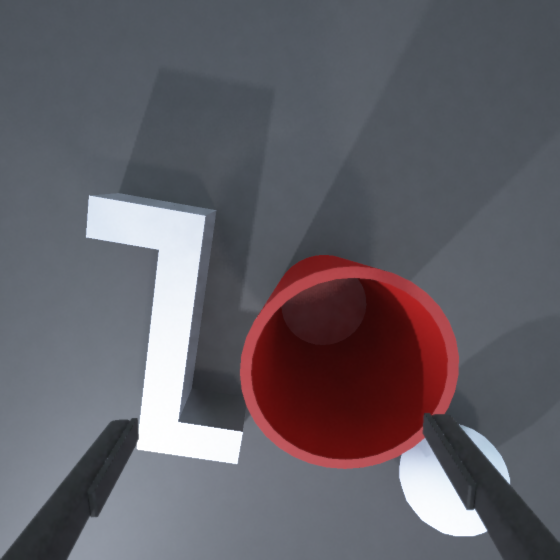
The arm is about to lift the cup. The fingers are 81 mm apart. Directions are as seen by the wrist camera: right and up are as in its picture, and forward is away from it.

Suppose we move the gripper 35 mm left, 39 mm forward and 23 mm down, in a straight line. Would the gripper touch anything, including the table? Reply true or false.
true

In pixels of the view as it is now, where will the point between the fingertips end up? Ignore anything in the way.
[187, 449]

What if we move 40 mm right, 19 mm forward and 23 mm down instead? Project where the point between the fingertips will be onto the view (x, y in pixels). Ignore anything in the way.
[403, 475]

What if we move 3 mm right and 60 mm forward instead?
[287, 376]

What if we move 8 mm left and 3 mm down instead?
[254, 435]

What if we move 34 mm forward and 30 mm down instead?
[280, 473]
